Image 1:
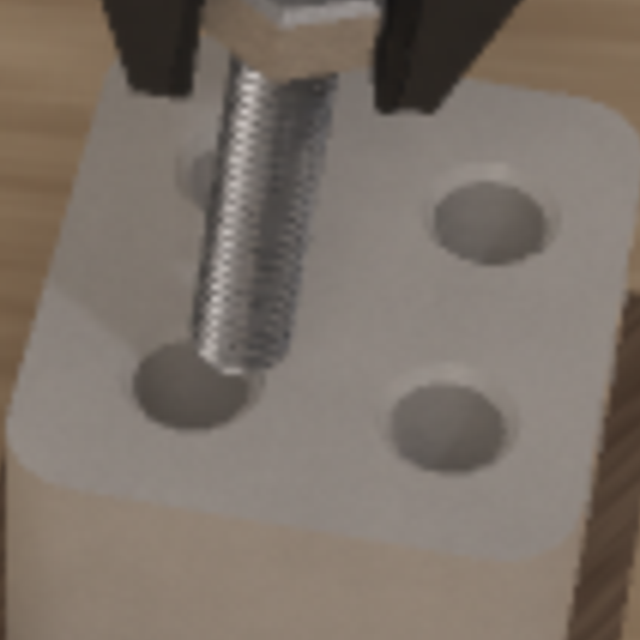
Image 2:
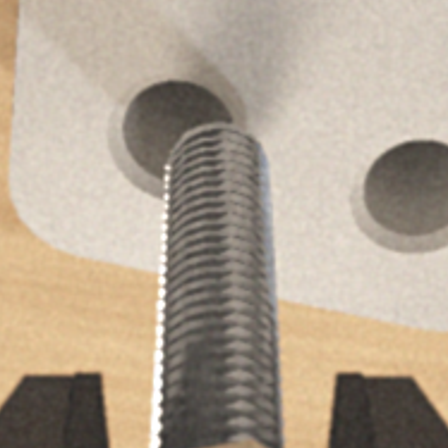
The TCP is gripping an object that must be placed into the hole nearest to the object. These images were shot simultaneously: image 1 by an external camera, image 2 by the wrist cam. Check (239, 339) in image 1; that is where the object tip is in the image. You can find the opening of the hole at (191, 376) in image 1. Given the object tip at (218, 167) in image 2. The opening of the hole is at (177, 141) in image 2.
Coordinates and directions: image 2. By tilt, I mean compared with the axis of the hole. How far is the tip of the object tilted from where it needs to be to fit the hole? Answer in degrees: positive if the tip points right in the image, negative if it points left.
-4°

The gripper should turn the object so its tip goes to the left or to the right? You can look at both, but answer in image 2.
So the tip goes to the right.

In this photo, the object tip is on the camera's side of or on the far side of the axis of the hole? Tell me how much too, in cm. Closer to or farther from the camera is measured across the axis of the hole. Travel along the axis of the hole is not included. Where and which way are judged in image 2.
camera's side, 0.1 cm
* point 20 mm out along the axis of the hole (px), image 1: (197, 235)
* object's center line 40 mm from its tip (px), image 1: (287, 48)
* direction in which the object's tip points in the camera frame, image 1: [-0.12, 0.61, 0.78]
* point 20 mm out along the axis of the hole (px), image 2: (156, 262)
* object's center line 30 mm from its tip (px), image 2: (218, 382)
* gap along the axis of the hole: 0.5 cm
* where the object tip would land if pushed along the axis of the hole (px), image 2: (222, 139)
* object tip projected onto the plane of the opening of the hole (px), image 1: (237, 373)
